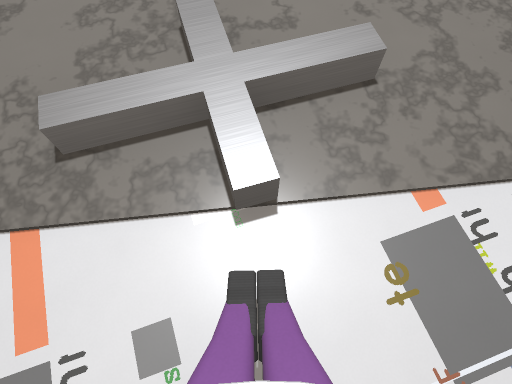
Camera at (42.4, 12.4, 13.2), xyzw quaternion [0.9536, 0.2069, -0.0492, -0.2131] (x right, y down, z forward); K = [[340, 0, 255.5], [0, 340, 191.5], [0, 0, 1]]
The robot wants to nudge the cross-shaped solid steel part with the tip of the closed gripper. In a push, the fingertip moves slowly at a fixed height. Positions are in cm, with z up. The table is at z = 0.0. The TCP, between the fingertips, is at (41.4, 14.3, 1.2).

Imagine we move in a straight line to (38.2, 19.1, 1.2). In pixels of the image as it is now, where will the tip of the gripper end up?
(234, 145)

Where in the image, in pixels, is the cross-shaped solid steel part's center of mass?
(220, 86)

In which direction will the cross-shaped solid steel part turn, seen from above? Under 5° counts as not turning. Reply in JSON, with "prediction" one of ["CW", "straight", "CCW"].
{"prediction": "straight"}

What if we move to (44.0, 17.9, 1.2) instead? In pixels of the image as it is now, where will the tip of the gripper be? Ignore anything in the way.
(359, 224)

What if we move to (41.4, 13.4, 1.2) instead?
(245, 308)

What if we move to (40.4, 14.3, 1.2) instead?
(229, 270)

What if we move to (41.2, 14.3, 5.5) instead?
(248, 245)

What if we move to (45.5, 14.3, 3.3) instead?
(392, 332)
